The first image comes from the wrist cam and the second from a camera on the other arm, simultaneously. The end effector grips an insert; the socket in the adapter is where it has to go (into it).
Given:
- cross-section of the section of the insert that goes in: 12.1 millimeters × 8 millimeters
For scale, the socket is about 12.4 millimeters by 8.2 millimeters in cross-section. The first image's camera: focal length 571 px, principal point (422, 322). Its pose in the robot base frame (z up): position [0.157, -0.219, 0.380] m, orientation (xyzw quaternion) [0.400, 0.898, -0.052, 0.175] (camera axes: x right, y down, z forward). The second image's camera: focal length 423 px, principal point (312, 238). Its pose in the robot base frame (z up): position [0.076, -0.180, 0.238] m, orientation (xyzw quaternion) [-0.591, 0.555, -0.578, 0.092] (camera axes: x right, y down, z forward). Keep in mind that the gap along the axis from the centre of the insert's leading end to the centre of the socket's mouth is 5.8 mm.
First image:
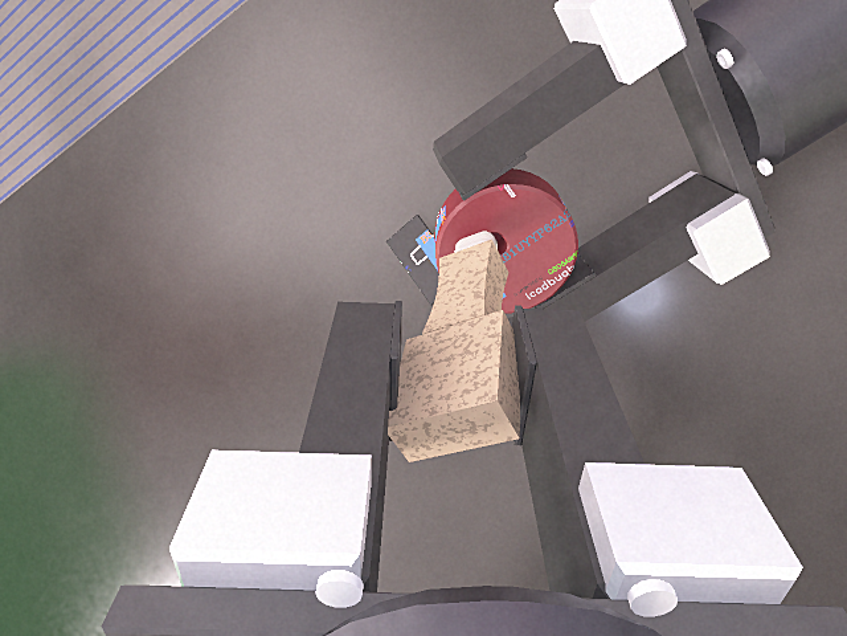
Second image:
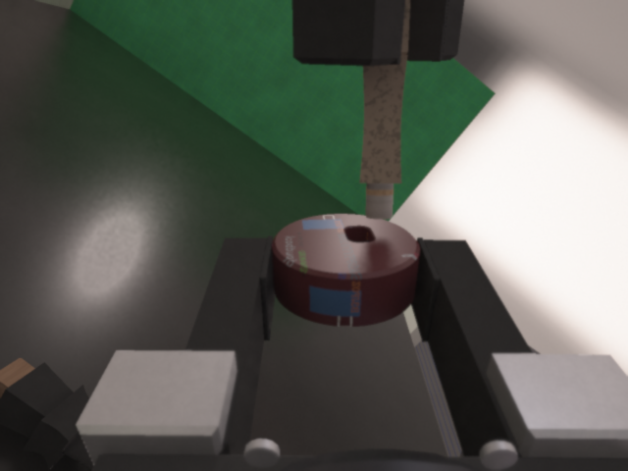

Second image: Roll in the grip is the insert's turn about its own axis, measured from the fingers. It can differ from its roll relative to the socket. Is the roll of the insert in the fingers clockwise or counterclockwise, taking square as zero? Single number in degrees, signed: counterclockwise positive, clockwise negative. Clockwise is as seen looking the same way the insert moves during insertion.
30
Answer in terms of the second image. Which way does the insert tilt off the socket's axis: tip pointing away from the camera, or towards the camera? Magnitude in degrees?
towards, 10 degrees
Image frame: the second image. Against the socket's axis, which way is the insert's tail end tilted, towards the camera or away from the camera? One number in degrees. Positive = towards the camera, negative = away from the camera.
-10
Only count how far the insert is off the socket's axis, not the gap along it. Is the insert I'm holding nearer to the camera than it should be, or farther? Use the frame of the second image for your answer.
It's farther than it should be.
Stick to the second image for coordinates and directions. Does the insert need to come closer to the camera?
Yes.
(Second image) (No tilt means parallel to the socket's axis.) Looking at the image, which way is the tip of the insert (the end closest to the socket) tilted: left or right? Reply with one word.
right
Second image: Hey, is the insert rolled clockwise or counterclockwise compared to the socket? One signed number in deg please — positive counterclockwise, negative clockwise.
-12
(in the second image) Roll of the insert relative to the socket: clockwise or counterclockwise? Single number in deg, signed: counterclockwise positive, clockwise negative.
-12
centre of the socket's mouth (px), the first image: (487, 250)
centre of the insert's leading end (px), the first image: (476, 245)
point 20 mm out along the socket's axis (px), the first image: (493, 281)
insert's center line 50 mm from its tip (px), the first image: (460, 357)
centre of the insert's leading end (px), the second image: (378, 215)
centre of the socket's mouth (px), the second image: (359, 233)
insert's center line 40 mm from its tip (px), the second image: (383, 77)
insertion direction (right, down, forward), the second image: [0.00, 0.91, 0.42]
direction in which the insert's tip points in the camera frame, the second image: [0.01, 0.97, 0.25]
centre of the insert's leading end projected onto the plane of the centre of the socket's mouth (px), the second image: (377, 232)
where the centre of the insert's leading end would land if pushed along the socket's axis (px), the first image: (475, 237)
